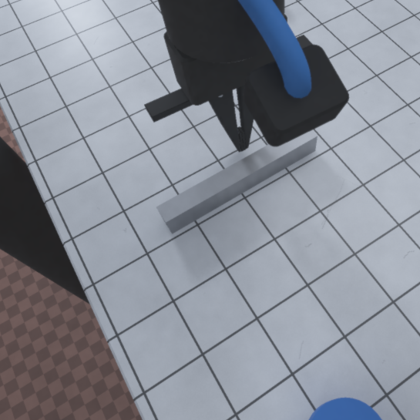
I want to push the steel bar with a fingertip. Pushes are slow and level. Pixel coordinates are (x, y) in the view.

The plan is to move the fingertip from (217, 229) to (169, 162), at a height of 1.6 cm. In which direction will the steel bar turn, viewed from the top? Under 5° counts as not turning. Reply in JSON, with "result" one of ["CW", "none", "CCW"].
{"result": "CW"}

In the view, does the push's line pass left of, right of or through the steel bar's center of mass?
Left of it

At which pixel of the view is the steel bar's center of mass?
(241, 177)

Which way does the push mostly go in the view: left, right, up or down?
up
